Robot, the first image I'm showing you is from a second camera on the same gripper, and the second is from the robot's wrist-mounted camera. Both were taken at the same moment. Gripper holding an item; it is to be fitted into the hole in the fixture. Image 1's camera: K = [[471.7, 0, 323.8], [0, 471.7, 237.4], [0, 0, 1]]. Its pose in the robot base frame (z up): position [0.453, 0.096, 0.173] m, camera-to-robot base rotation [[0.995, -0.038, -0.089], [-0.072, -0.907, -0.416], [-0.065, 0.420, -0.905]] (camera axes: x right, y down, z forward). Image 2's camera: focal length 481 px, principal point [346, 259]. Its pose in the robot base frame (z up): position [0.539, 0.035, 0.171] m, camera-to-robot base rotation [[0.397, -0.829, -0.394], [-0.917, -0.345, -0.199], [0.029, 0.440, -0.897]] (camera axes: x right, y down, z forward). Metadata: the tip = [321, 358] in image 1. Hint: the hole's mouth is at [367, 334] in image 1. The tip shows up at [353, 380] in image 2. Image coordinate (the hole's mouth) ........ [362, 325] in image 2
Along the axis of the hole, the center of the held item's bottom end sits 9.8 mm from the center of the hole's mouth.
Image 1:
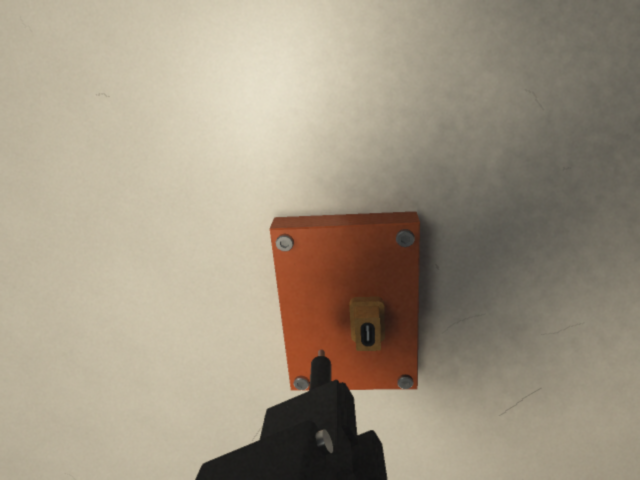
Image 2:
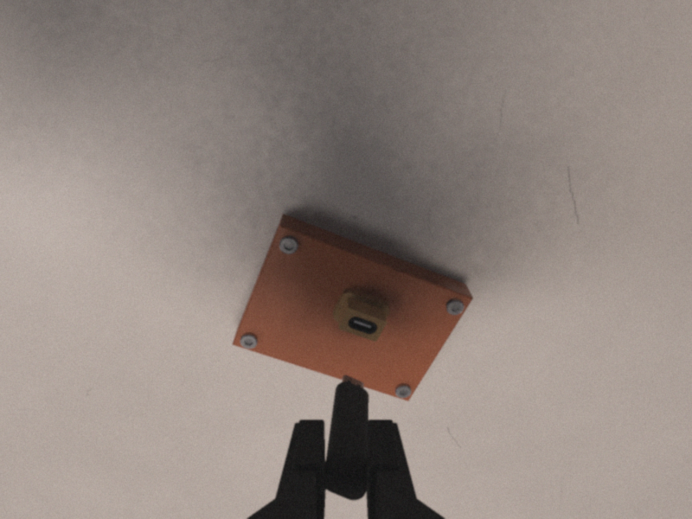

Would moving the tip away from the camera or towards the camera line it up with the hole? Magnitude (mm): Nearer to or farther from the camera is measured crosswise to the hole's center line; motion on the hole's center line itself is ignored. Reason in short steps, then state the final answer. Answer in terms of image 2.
Image 2: tip at [353, 380], hole at [362, 325]
Image 1: tip at [321, 358], hole at [367, 334]
Let g be the gap along the axis, d the offset away from image 2's camera, and s the offset to the right in image 2
s ≈ -5.2 mm
In image 2 it looks 19.3 mm out along the axis: 0.56 g + 0.83 d + 0.02 s = 19.3
In image 1 it looks -17.3 mm across the axis (right is positive): -0.88 d + 0.47 s = -17.3
Solving: g = 9.6 mm, d = 16.9 mm
Answer: Towards, 16.9 mm

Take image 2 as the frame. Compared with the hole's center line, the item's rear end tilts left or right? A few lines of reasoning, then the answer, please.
Tip at [353, 380]
30 mm back along its center line: [348, 437]
If it were straight, that would be at [357, 446]
The difference has a component of 7.9 px left
At about 3.28 px/mm, that's 7.9 / 3.28 = 2.4 mm
Its rear end leans asin(2.4 / 30) = 5° that way, so its tip points right
Answer: Left

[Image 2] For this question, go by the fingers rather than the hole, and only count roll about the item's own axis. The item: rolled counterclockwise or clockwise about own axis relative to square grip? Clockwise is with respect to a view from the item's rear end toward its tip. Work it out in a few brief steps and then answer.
Across its tip, its midline runs from [342, 376] to [363, 385]
Square in the fingers, that would run from [341, 380] to [364, 381]
So it's rolled about 25° clockwise
Answer: Clockwise

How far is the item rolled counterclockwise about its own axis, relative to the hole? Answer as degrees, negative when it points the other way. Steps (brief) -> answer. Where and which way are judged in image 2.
Across its tip, its midline runs from [342, 376] to [363, 385]
Matched to the hole, that would run from [342, 376] to [363, 384]
So it's rolled about 2° clockwise
Answer: -2

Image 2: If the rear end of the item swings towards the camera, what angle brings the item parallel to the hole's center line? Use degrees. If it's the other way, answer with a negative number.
-6

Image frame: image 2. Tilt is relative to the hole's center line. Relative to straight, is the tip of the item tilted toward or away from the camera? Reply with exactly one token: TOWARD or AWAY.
AWAY

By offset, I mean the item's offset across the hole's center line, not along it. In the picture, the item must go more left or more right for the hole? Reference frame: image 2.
More right

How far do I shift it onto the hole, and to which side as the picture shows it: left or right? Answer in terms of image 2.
5.2 mm to the right
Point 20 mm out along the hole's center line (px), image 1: [368, 369]
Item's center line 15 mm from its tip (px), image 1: [320, 383]
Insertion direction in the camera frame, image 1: [0.06, -0.42, 0.91]
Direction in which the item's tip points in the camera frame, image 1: [0.01, -0.30, 0.95]
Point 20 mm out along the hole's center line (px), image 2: [366, 359]
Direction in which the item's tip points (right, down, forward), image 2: [0.06, -0.34, 0.94]
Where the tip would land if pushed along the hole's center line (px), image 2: [352, 363]
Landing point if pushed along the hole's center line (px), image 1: [323, 342]
